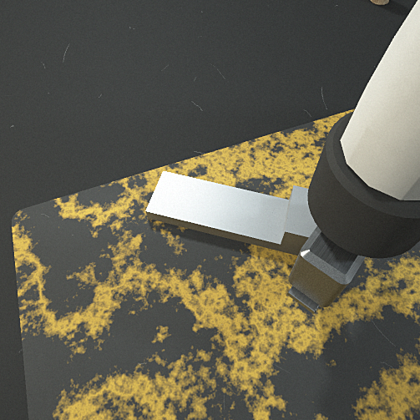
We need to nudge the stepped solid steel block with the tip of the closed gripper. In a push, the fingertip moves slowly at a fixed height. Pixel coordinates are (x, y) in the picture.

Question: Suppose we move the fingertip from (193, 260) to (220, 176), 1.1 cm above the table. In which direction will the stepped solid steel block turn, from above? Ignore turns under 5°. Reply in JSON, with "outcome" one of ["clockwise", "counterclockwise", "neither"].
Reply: {"outcome": "clockwise"}
